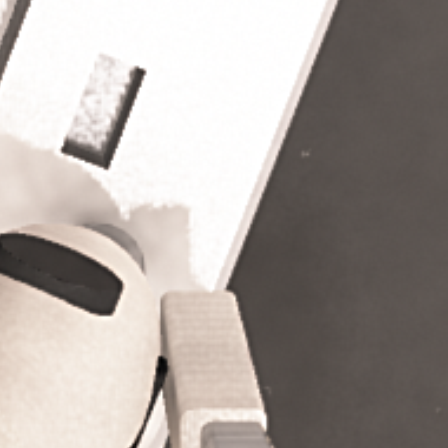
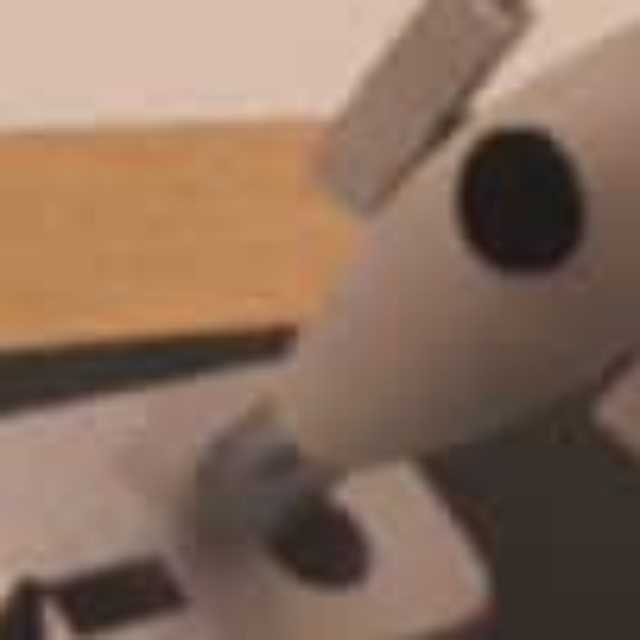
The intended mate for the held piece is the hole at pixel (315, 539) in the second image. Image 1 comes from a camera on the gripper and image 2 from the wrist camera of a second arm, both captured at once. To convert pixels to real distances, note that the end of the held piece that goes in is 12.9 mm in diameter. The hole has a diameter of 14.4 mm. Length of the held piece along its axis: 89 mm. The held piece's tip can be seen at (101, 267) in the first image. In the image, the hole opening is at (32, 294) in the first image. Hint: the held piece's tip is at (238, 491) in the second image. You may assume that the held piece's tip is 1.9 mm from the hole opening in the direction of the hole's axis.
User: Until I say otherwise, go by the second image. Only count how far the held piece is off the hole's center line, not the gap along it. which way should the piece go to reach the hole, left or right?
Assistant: right
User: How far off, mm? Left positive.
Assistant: 10 mm
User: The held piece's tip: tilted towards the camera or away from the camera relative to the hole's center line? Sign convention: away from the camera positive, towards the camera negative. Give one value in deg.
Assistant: 1
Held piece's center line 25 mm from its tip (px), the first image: (72, 305)
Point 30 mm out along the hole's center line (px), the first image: (34, 343)
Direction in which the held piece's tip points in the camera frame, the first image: [0.22, -0.02, 0.98]
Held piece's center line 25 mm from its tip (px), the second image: (373, 381)
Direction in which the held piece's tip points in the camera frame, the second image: [-0.68, 0.49, 0.55]
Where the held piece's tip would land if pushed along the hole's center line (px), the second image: (231, 501)
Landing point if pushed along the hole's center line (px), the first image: (100, 264)
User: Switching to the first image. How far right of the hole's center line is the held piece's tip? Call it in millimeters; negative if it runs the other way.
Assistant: 10
